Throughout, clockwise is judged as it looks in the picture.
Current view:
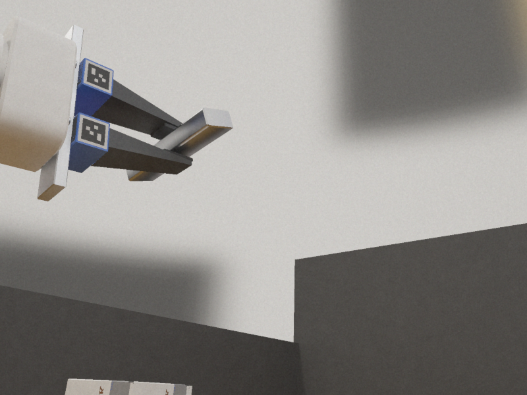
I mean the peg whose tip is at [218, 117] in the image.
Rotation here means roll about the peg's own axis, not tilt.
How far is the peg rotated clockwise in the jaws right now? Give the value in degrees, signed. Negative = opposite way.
-16
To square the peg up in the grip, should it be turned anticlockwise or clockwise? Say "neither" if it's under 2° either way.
clockwise
